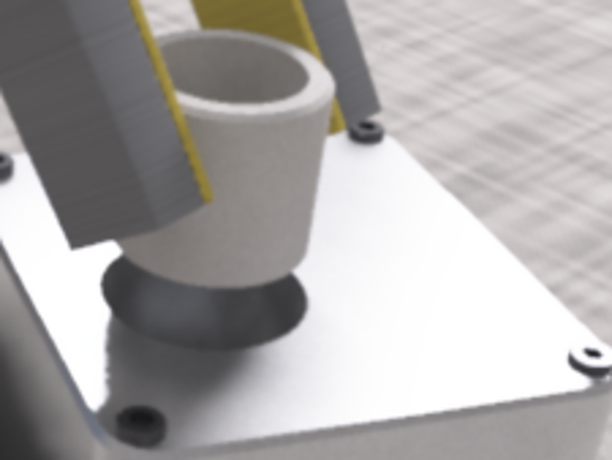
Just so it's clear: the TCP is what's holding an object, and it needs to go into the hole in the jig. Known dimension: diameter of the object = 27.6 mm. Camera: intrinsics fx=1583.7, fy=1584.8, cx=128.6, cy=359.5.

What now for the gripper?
It's lined up and straight, so slide it straight in.

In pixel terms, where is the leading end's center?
[209, 234]

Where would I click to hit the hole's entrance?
[203, 291]

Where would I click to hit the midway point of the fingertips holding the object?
[233, 178]

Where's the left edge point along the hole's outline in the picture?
[99, 278]

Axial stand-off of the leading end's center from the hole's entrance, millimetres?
9 mm

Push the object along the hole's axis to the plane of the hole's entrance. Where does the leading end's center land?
[202, 288]
